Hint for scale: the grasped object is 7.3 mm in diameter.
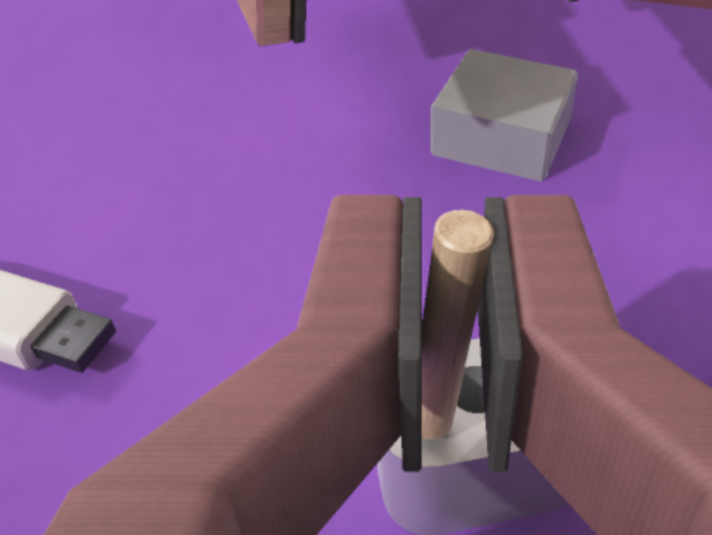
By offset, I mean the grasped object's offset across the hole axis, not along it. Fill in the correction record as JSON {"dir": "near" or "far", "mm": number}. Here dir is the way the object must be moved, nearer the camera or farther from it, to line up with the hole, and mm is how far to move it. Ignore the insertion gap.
{"dir": "far", "mm": 8.1}

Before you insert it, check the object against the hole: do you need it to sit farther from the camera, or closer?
Farther

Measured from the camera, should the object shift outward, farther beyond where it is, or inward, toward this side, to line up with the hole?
Outward

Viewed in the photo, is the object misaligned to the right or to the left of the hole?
Left

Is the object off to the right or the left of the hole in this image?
The left

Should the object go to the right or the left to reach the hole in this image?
The right

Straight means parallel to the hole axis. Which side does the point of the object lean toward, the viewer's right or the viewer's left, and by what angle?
The viewer's left, 5°

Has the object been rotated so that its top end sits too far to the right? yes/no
yes

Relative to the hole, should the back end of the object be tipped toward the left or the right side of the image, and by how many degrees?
Toward the left side, 5 degrees
